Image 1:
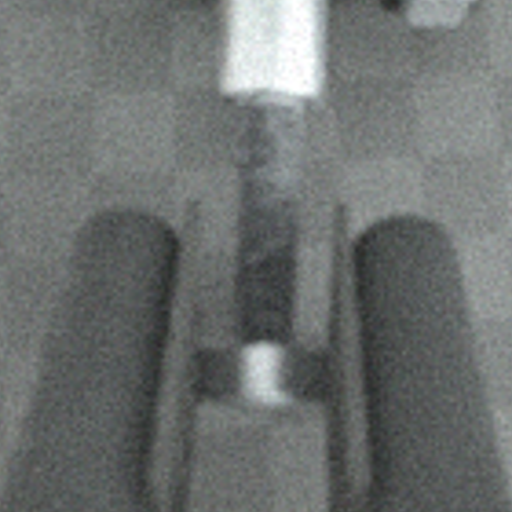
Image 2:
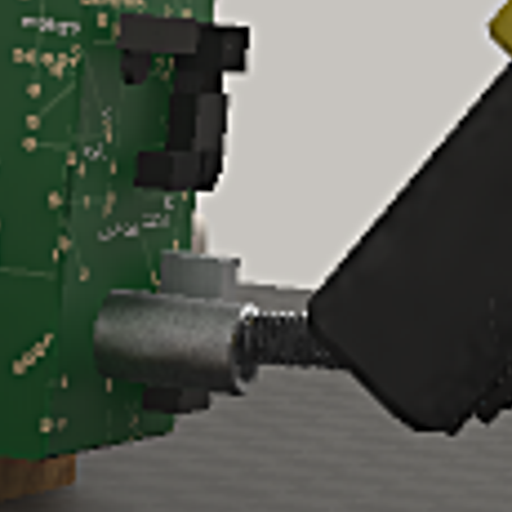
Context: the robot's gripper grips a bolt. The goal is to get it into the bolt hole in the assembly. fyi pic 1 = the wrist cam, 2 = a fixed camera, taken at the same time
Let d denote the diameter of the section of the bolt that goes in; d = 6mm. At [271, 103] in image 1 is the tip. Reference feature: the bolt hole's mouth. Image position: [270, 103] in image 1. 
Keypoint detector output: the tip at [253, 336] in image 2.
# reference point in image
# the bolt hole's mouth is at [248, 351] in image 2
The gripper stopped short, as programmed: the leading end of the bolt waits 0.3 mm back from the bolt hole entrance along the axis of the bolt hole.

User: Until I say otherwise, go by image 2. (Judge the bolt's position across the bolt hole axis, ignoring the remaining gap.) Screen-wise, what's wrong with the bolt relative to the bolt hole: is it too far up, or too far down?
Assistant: It's too far up on the screen.
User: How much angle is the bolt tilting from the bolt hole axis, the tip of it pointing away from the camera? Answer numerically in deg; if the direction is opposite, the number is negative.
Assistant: 0
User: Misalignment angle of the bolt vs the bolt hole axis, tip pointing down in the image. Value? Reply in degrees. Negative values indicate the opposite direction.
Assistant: 3
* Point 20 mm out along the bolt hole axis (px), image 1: [262, 335]
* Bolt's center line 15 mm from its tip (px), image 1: [265, 276]
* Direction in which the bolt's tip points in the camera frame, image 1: [0.01, -0.93, 0.36]
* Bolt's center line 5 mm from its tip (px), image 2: [297, 340]
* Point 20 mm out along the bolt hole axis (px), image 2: [427, 374]
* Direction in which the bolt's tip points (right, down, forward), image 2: [-0.95, -0.04, 0.32]
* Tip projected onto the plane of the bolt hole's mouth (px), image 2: [250, 336]
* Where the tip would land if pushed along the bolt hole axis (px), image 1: [271, 100]
